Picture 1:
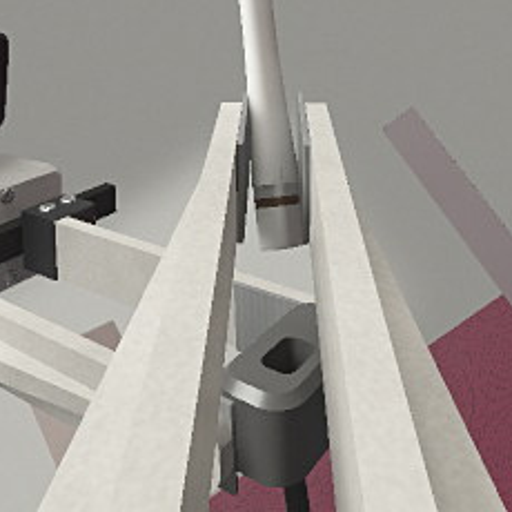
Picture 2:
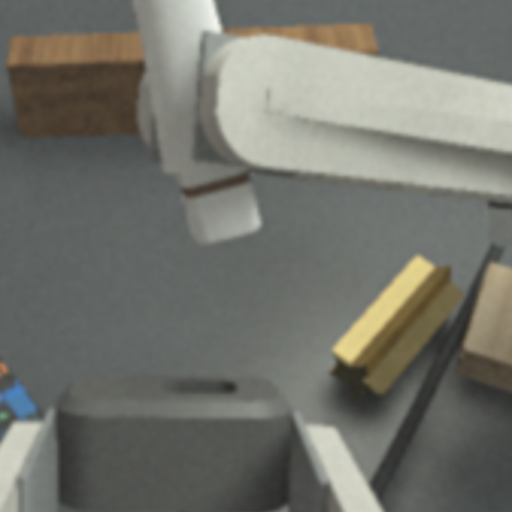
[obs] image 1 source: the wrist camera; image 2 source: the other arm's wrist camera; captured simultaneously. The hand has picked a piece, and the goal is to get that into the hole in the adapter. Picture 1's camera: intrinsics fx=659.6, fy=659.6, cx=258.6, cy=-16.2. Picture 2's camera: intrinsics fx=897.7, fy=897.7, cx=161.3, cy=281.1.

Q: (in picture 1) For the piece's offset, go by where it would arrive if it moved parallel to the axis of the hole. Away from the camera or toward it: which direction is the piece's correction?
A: Away from the camera.

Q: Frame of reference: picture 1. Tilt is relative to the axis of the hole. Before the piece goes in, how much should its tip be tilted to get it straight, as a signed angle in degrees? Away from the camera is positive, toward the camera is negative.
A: +21°

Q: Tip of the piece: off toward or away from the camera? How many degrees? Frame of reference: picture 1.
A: Toward, 21°

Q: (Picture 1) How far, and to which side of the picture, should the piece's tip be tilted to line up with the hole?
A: 6° to the left
